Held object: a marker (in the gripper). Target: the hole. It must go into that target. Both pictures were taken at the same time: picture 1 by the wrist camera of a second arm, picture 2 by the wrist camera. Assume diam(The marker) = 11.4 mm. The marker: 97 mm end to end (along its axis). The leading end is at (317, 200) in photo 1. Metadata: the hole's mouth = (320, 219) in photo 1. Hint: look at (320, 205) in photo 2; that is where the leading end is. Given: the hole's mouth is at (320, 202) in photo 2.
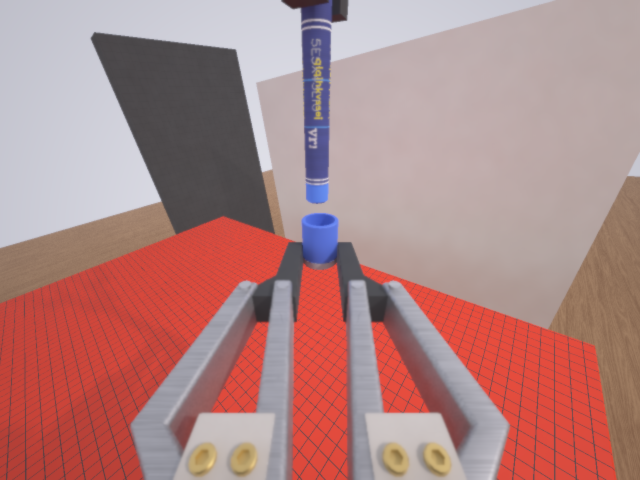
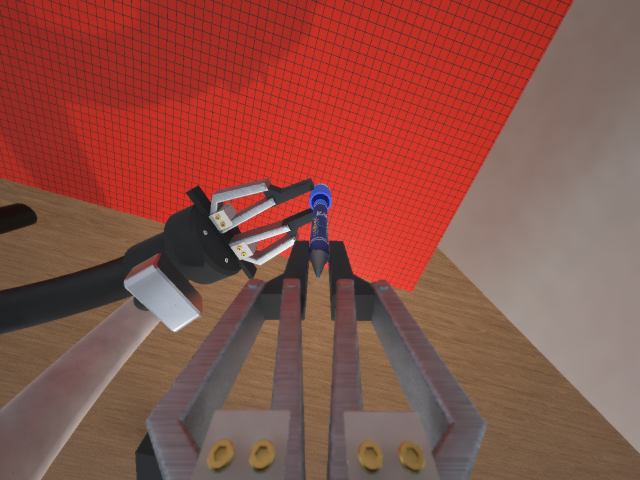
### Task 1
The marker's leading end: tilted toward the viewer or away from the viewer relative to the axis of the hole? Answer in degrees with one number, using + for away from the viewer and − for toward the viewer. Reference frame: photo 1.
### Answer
0
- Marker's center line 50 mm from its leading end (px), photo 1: (316, 85)
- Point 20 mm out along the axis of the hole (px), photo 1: (320, 182)
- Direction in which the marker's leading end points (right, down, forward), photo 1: [0.00, 0.87, 0.49]
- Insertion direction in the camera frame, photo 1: [0.00, 0.88, 0.48]
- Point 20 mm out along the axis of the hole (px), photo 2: (320, 211)
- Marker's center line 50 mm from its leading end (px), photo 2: (319, 232)
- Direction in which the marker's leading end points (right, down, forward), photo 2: [0.01, -0.49, 0.87]
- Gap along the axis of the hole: 10.4 mm
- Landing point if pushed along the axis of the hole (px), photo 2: (320, 200)
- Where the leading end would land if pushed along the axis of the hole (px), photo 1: (317, 219)
